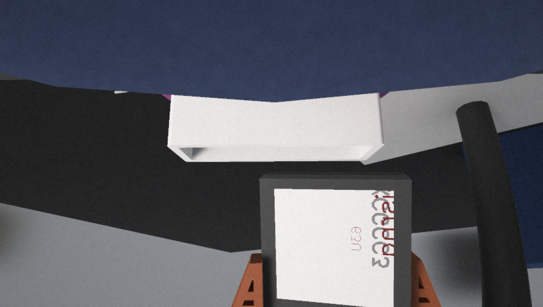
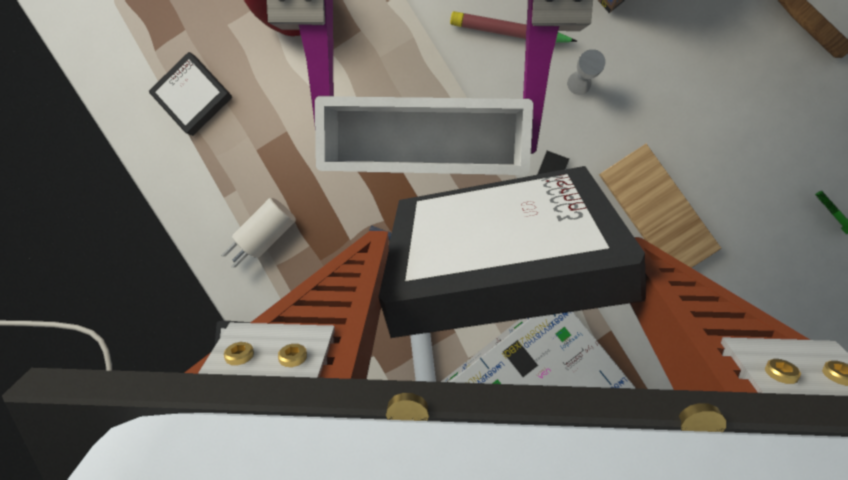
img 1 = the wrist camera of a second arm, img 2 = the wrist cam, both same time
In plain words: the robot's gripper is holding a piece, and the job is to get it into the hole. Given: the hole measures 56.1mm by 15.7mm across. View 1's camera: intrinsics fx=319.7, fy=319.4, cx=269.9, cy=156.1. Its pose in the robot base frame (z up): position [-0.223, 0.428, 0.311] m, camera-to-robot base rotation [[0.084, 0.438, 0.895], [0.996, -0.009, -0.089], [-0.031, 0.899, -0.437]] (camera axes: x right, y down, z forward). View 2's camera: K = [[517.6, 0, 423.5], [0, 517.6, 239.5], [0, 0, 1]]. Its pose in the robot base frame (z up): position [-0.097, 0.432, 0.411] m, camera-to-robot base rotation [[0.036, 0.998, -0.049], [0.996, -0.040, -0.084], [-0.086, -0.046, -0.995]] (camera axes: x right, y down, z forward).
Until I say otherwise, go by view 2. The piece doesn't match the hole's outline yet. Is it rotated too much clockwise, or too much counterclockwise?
It's rotated too much counterclockwise.

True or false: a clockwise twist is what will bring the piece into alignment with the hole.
True

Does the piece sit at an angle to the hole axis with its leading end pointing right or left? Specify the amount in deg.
1° left

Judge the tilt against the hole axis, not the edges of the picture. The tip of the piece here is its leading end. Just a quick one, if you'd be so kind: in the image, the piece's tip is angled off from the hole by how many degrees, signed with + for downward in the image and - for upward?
-18°

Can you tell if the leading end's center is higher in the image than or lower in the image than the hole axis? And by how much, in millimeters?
17.7 mm lower

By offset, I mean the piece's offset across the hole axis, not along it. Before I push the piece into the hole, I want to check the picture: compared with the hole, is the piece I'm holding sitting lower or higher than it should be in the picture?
lower

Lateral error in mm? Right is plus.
20.0 mm

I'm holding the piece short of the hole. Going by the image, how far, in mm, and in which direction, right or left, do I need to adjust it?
20.0 mm, left

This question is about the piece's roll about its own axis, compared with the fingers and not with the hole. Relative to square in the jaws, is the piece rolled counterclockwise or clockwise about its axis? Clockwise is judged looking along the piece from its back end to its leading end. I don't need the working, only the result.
Counterclockwise
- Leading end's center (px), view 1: (332, 173)
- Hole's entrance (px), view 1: (275, 153)
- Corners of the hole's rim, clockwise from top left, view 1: (177, 147), (373, 146), (359, 158), (191, 160)
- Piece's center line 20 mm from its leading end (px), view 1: (332, 227)
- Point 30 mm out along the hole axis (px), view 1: (276, 254)
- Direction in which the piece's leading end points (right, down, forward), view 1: [-0.02, -1.00, -0.07]
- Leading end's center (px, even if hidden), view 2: (492, 199)
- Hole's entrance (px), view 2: (422, 135)
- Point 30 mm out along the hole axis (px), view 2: (413, 131)
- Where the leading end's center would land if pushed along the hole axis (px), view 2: (491, 198)
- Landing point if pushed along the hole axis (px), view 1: (331, 165)
